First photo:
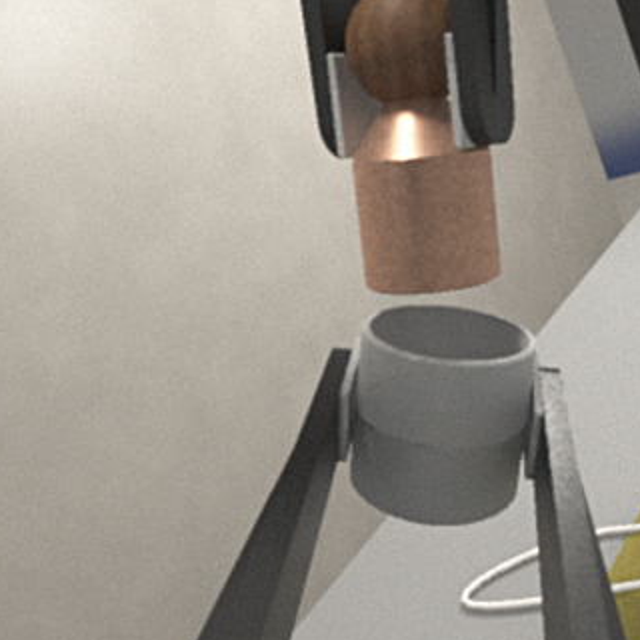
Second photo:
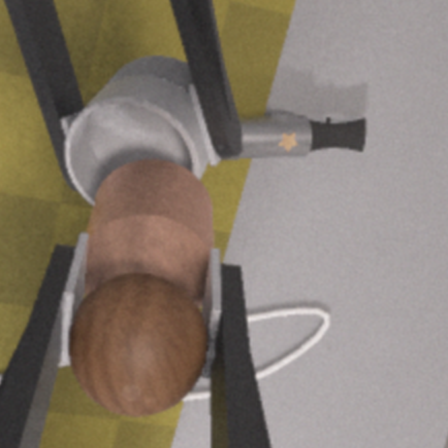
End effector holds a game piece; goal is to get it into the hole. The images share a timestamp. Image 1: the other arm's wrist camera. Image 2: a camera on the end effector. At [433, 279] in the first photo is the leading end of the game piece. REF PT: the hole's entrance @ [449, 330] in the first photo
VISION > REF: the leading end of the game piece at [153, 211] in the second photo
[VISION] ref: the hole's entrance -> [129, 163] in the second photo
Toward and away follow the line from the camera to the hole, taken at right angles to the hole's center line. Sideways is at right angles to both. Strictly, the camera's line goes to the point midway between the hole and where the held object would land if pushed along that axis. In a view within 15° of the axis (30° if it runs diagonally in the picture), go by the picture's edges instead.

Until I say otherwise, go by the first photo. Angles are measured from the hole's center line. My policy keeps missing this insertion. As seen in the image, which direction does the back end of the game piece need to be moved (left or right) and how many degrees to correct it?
Right, 11 degrees

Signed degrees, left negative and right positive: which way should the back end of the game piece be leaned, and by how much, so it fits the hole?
+11°

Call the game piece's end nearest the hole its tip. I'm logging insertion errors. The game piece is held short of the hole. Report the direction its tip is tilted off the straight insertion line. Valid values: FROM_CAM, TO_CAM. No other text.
TO_CAM

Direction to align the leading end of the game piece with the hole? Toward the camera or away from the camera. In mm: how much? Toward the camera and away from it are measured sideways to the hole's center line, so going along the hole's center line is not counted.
Toward, 9.3 mm

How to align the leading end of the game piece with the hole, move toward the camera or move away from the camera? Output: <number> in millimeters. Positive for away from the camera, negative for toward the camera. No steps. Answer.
-9.3
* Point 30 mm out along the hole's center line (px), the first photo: [468, 157]
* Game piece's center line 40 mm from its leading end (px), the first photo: [411, 56]
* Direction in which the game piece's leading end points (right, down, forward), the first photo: [0.09, 0.99, 0.14]
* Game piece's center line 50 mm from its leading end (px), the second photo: [133, 378]
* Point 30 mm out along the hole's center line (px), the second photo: [81, 236]
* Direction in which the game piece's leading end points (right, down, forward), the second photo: [0.06, -0.43, 0.90]
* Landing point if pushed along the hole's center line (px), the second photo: [160, 196]
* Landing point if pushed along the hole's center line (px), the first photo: [430, 312]

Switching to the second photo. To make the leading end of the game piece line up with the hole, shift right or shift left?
Left

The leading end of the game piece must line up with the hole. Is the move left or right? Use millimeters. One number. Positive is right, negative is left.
-9.5

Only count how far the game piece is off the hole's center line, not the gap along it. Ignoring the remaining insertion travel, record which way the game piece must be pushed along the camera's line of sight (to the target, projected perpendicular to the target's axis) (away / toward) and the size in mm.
Toward, 3.4 mm

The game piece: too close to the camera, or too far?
Too far
